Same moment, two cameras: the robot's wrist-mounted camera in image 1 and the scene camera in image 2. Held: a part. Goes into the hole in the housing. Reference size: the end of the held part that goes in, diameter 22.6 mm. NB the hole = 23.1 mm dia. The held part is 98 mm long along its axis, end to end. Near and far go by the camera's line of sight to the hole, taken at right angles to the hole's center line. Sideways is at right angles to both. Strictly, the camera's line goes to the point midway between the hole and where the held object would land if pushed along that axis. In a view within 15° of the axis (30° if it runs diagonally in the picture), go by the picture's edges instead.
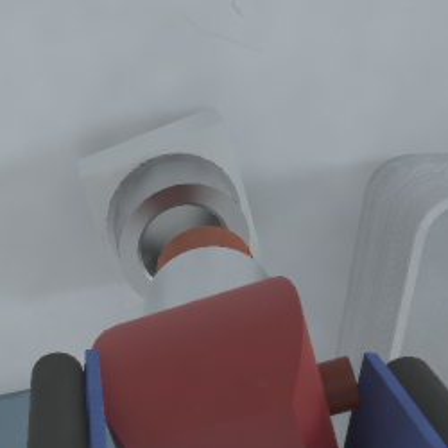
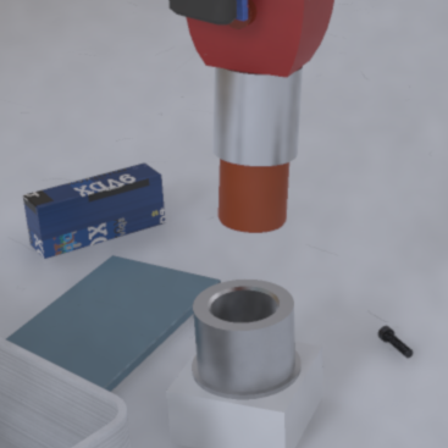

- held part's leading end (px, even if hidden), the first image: (204, 271)
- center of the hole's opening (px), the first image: (183, 248)
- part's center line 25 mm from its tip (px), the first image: (208, 311)
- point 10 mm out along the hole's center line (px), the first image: (188, 260)
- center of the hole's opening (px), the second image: (243, 304)
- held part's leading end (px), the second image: (252, 220)
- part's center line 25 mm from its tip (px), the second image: (255, 148)
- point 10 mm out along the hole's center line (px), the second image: (242, 279)
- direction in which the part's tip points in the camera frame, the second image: [-0.06, 0.90, 0.44]
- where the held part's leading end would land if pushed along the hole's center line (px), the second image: (255, 309)
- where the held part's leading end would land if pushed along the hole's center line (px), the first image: (185, 228)
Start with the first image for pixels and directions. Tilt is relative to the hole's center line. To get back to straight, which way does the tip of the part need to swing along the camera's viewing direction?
Toward the camera
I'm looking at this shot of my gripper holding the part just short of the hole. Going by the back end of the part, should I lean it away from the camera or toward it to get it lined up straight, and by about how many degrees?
Away from the camera, 3°
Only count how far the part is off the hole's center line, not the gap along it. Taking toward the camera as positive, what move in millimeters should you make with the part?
-5.1 mm
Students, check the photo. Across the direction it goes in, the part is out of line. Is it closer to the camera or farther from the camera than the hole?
Closer
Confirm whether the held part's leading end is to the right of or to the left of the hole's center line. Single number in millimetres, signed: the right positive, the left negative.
2.5
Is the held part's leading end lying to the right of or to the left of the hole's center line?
right
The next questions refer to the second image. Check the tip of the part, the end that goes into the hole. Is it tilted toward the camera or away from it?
Toward the camera
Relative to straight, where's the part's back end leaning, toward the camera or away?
It's leaning away from the camera.
